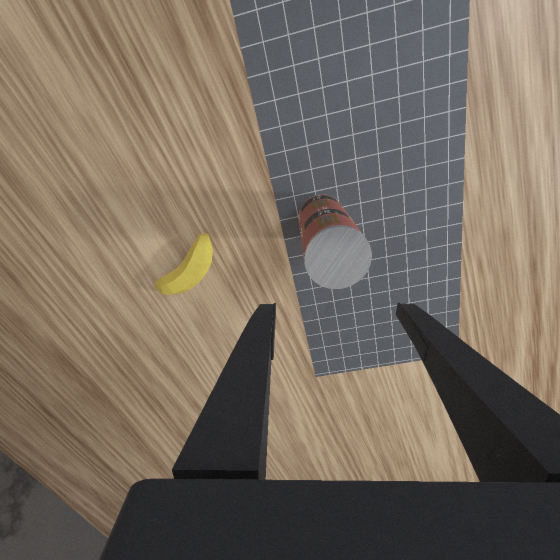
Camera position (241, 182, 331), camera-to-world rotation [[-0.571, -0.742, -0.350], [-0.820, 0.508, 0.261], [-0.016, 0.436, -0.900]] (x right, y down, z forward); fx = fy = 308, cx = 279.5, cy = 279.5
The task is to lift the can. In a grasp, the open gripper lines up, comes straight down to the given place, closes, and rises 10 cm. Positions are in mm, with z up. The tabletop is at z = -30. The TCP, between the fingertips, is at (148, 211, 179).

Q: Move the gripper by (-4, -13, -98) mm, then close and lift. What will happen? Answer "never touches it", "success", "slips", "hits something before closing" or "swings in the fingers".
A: success
